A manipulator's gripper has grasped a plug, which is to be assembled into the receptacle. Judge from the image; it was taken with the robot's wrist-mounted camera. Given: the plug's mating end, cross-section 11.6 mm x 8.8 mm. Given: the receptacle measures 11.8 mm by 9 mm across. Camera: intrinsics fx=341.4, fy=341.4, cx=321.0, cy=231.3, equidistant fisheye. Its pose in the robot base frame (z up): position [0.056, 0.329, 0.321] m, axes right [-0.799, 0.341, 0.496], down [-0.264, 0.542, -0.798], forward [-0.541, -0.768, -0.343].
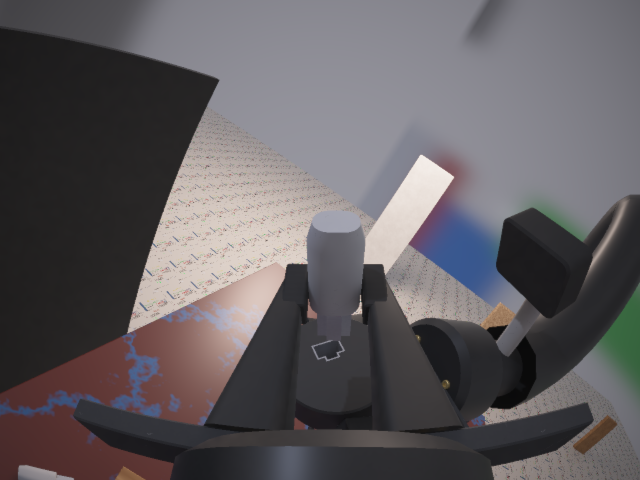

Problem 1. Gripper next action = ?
Twist the plug 23° anticlockwise, as seen from its rear end. Move the plug 2.0 mm to the left and 11.7 mm further from the camera. Then push it straight in.
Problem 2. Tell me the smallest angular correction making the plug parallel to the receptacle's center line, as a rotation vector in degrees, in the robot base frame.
[0, -1, 0]
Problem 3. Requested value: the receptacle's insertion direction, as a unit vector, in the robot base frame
[-0.52, 0.00, -0.85]
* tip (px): (333, 329)
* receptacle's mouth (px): (328, 348)
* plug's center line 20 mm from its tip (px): (334, 291)
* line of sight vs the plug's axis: 38°
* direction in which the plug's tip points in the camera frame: [0.01, 0.81, 0.58]
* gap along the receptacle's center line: 29.2 mm
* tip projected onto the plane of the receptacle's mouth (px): (331, 370)
